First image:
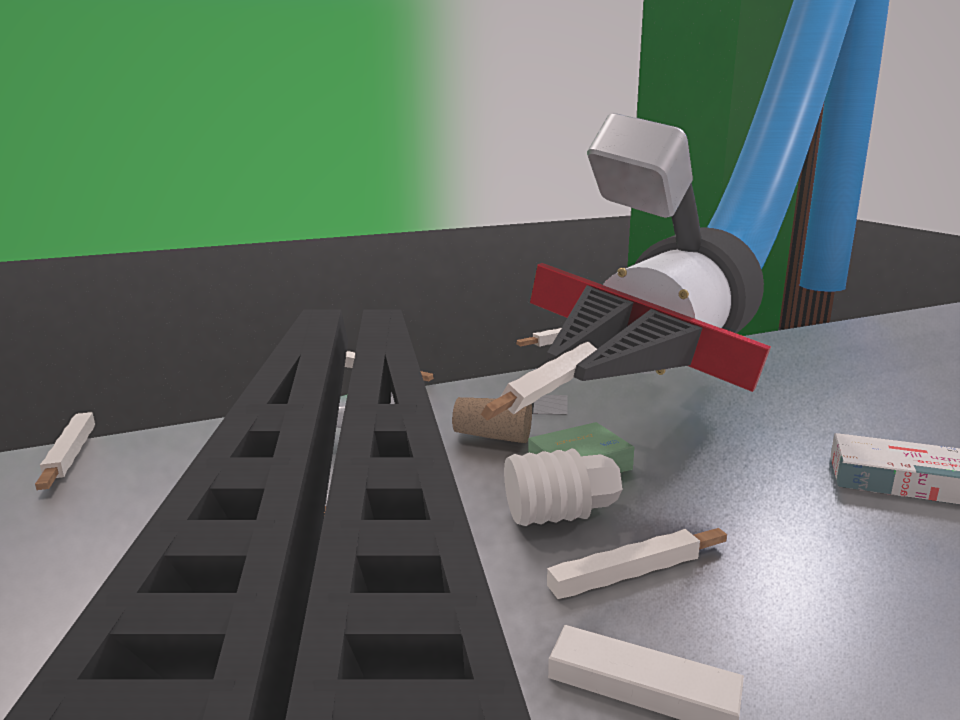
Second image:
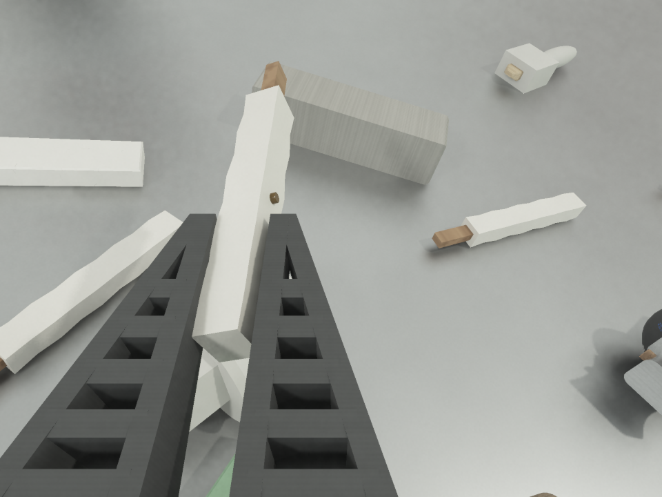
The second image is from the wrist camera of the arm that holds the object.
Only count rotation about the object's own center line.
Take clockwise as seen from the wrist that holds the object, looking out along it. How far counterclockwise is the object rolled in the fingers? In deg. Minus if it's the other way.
18.6
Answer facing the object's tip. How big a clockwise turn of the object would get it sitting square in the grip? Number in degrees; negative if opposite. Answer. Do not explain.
-18.6
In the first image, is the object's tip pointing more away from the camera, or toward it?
toward
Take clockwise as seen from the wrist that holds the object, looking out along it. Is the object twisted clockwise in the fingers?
no
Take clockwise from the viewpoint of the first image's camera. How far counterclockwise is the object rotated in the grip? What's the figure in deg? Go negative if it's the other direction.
-18.6
